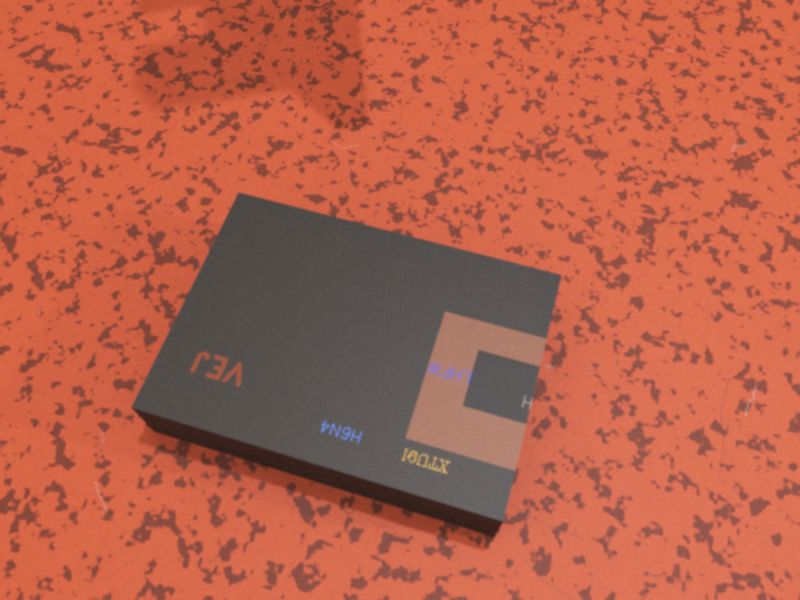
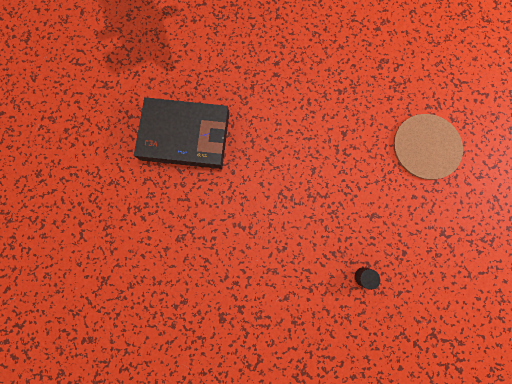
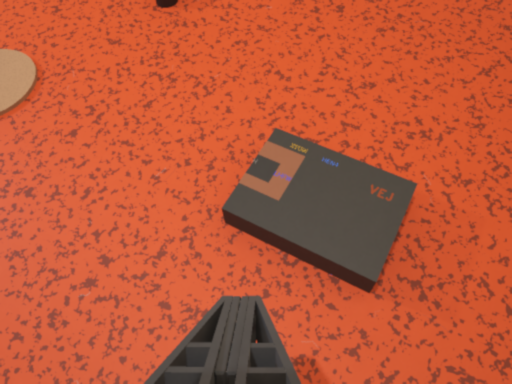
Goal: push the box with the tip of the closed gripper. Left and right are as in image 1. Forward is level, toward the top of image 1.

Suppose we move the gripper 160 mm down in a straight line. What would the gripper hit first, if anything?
The table
